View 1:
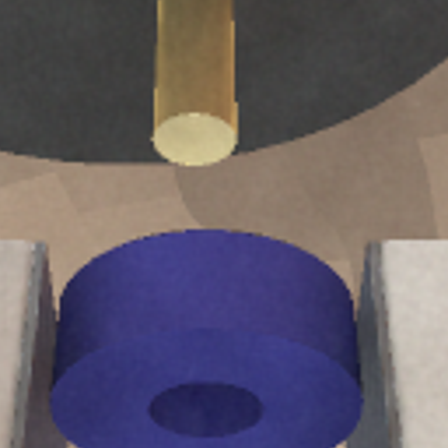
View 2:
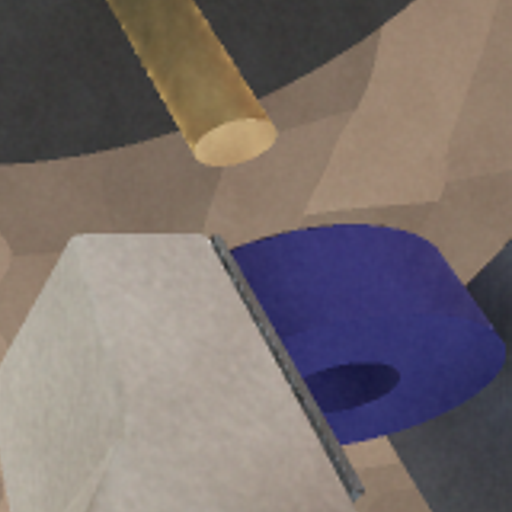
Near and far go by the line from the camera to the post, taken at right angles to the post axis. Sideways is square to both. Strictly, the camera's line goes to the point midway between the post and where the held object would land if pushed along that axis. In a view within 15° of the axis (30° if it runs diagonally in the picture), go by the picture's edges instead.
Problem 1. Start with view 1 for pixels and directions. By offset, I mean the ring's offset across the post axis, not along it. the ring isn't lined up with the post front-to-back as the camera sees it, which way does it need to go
forward, toward the camera

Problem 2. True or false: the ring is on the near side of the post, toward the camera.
False

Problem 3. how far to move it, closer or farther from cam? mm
closer, 4.8 mm

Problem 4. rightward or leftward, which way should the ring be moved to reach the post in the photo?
leftward

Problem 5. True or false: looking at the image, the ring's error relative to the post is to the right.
True
